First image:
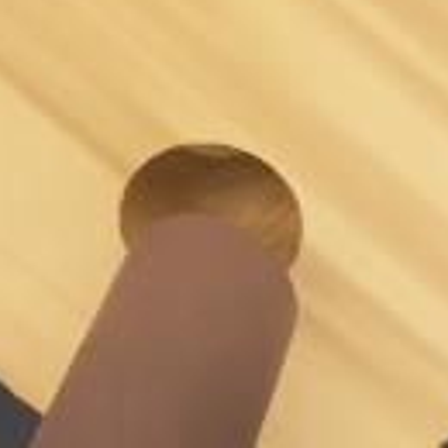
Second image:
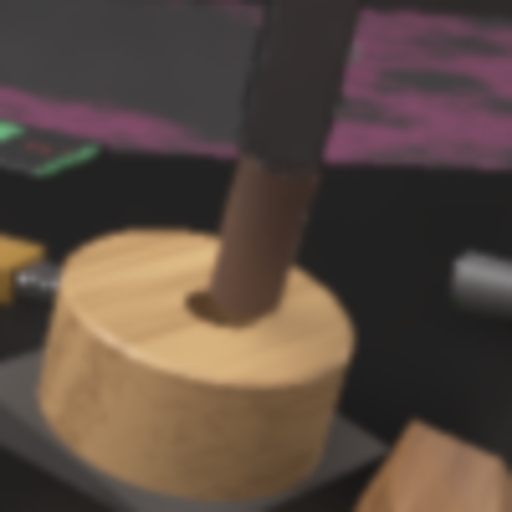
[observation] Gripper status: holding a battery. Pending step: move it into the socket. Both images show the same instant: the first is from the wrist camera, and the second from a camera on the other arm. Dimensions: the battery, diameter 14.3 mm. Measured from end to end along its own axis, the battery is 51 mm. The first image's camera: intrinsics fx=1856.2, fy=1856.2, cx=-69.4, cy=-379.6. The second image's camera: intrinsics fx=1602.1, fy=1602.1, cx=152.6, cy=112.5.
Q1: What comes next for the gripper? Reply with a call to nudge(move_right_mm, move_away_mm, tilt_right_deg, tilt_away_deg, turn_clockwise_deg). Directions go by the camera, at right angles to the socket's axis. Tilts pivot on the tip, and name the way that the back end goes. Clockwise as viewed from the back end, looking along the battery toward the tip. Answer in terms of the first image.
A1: nudge(-0.2, -3.5, 12, 0, 0)
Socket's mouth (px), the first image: (210,223)
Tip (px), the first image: (209,291)
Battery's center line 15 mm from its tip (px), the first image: (160,409)
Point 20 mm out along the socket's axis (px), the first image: (202,384)
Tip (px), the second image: (244,293)
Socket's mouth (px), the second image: (221,308)
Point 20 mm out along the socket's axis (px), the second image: (245,215)
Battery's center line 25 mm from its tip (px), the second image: (273,189)
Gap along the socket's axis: 4.0 mm
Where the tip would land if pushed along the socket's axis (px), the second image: (239,312)
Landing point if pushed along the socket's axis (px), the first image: (211,261)
